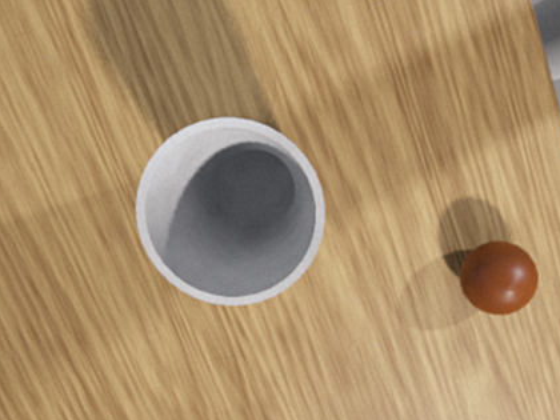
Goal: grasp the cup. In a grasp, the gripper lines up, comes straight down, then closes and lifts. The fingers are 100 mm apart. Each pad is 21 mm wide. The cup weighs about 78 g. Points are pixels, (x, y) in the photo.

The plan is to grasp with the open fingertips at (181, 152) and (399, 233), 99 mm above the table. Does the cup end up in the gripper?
No
